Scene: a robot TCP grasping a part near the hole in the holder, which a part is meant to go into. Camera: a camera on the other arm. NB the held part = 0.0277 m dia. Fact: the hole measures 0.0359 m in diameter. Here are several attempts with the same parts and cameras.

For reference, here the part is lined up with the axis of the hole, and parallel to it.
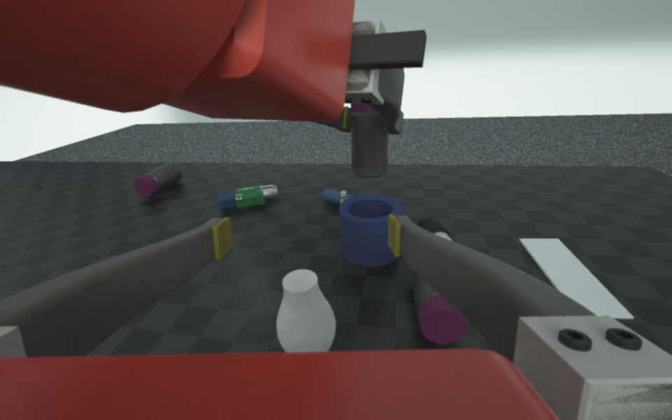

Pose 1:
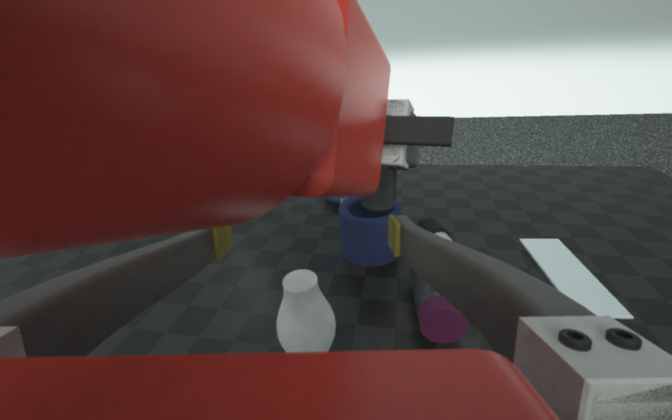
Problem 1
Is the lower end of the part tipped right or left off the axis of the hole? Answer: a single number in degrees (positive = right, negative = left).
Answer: 0
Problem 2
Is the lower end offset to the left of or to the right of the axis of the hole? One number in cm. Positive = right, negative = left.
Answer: +0.7
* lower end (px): (378, 204)
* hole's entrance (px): (370, 206)
